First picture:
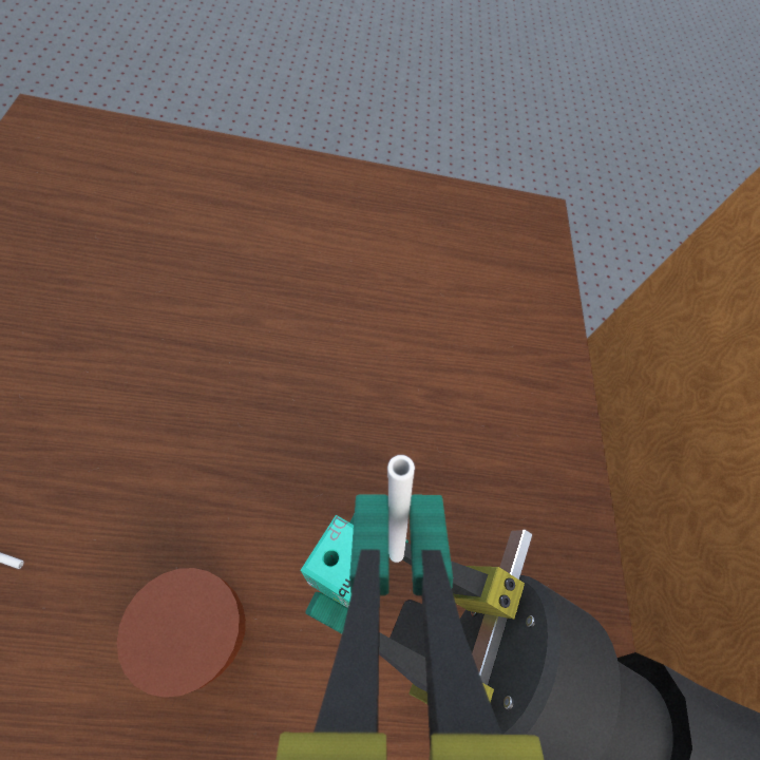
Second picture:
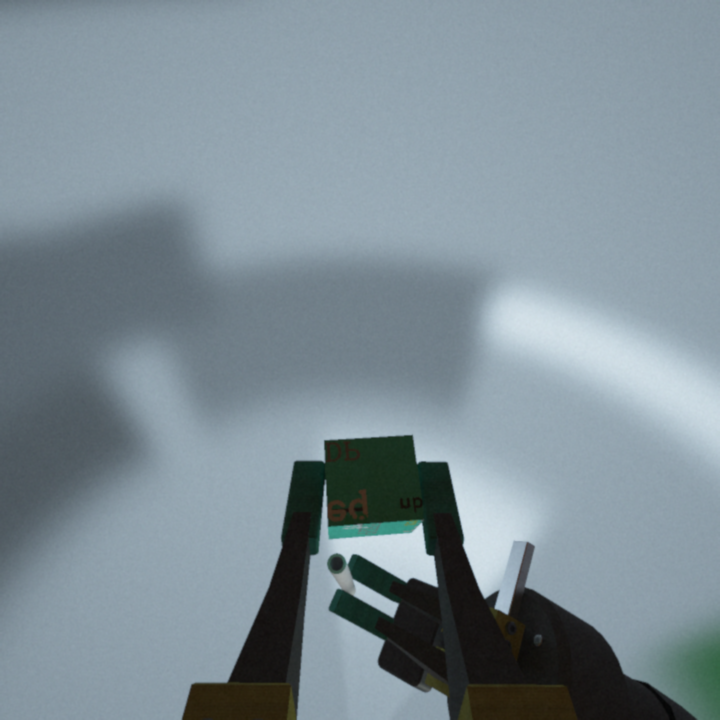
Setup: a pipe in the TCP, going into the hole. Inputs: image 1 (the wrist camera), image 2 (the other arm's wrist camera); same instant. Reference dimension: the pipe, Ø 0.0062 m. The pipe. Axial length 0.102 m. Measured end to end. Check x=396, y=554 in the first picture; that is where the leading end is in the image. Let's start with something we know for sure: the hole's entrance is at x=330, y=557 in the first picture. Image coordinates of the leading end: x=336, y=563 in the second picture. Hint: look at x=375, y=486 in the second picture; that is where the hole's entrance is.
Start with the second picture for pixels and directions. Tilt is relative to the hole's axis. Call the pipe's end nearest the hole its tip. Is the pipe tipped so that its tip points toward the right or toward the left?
Its tip points toward the left.
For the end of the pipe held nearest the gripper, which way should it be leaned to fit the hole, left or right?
left
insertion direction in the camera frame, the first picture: [0.02, 0.58, 0.82]
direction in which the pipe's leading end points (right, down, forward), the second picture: [-0.02, -0.51, -0.86]
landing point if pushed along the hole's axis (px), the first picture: x=396, y=554
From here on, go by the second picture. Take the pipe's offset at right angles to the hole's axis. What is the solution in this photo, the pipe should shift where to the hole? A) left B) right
B
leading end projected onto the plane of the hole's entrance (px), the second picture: x=336, y=563
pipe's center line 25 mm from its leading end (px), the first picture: x=397, y=541
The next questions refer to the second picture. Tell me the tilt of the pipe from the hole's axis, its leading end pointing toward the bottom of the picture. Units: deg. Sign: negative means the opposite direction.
-2.1
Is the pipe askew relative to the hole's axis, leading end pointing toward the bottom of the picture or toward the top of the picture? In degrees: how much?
2.1° up
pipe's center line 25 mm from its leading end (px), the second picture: x=341, y=572
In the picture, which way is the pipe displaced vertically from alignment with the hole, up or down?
Down
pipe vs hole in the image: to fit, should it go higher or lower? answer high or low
high
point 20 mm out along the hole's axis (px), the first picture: x=325, y=543
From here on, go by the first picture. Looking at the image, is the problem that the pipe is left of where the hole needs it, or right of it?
It's right of it.
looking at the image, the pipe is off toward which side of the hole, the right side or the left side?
the right side
